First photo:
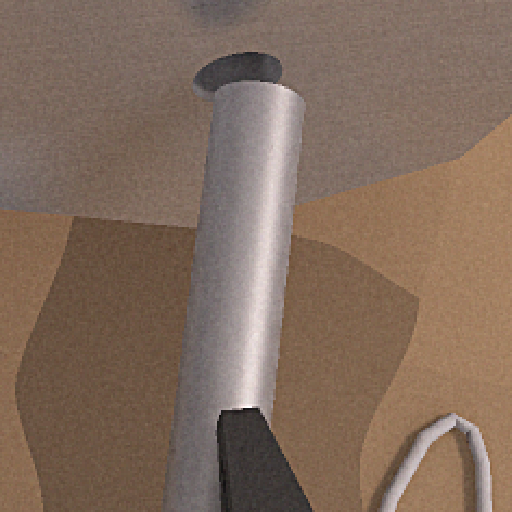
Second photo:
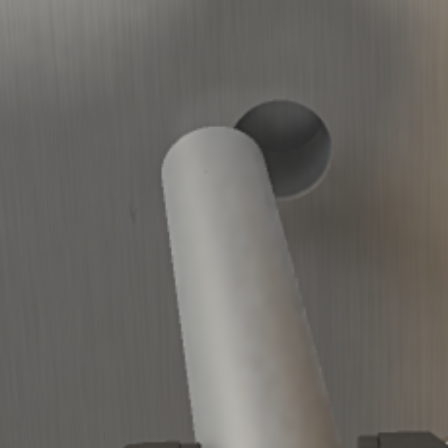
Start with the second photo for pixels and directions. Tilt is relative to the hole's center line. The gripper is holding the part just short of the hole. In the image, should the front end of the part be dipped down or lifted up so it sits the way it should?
down

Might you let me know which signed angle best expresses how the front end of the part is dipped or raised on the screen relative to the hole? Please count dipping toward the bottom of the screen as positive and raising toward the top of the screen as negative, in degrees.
-17°

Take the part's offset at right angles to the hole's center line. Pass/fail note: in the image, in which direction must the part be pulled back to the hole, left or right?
Right

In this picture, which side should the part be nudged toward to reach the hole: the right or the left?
It should be nudged toward the right.

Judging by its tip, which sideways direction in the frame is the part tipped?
Left

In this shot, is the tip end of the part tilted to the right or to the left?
It's tilted to the left.
